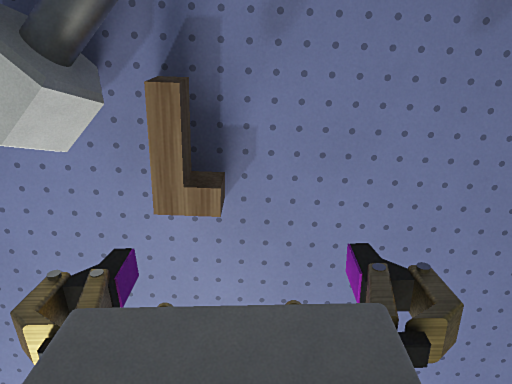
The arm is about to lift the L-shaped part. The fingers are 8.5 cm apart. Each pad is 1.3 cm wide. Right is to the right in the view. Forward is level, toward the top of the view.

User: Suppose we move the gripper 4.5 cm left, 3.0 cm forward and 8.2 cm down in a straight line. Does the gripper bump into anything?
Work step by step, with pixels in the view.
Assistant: Path of the gripper's tip: [241, 259] to [167, 137]
Height above the table: 8.1 cm to -0.1 cm
After 7.6 cm, a finger hits the dumbbell at [67, 151].
Answer: Yes.
